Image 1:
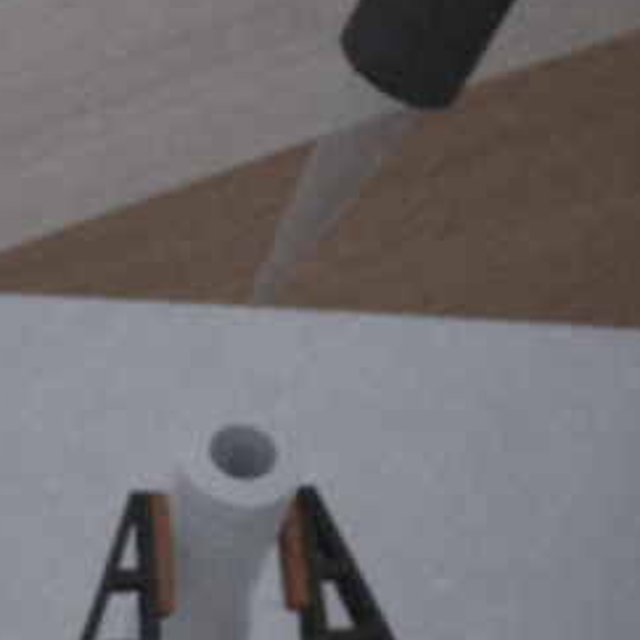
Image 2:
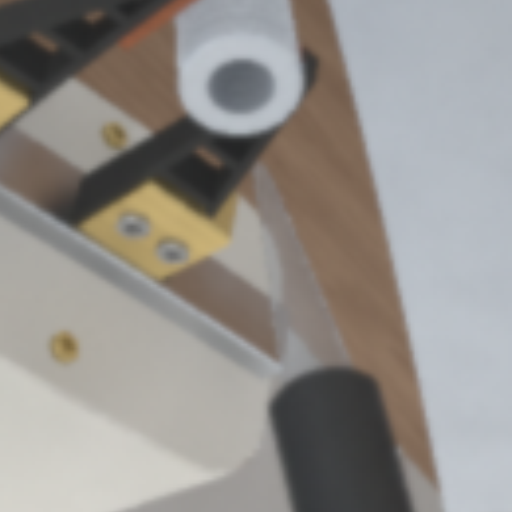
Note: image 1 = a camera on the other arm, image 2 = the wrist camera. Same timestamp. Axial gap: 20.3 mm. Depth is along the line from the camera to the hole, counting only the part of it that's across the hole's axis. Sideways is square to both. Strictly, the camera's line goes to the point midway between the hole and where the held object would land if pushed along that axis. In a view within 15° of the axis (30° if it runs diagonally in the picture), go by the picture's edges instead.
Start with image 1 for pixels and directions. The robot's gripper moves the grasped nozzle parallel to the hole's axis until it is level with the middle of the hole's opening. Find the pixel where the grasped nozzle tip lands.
[222, 433]
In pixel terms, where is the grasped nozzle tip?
[254, 303]
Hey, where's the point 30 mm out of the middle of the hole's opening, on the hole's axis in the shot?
[298, 244]
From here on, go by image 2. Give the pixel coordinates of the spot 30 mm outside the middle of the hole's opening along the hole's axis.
[258, 251]
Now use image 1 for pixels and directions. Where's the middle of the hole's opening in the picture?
[243, 451]
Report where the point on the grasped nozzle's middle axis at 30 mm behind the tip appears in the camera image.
[405, 54]
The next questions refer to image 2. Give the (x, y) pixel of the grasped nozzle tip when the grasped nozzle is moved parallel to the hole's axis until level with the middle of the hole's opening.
[246, 63]
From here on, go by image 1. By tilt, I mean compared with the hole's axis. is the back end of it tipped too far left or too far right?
right
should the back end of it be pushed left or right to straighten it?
left
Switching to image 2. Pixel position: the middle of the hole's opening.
[241, 87]
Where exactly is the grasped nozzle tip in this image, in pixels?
[258, 167]
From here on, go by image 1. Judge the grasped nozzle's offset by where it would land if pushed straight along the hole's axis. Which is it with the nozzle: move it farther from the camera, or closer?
Move it closer to the camera, 1.9 mm.
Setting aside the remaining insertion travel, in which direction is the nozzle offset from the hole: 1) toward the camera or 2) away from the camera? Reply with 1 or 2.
2
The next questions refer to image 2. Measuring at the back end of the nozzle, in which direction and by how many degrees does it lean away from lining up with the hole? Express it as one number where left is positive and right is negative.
-7.9°
